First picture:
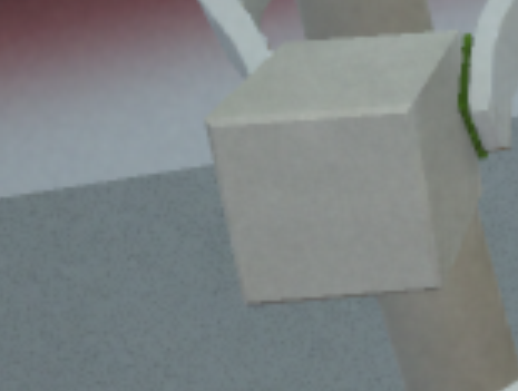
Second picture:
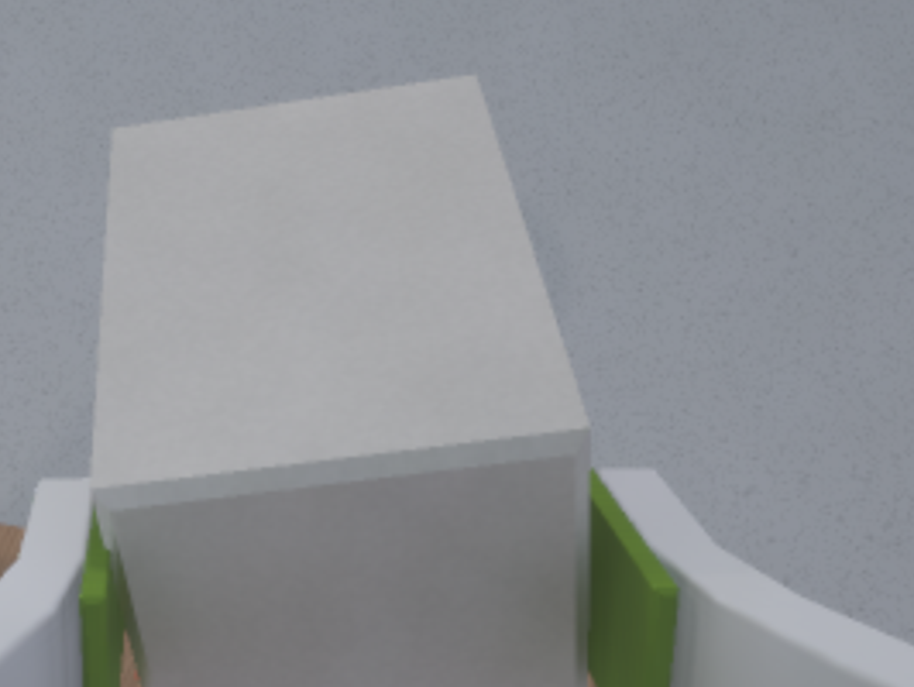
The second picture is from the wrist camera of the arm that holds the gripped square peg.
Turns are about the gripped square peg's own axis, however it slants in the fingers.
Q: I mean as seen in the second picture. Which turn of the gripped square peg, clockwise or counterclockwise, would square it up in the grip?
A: Clockwise

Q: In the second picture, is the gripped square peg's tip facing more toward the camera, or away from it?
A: Away

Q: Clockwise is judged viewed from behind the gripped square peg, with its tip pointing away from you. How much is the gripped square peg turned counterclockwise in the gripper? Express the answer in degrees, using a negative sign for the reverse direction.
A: 8
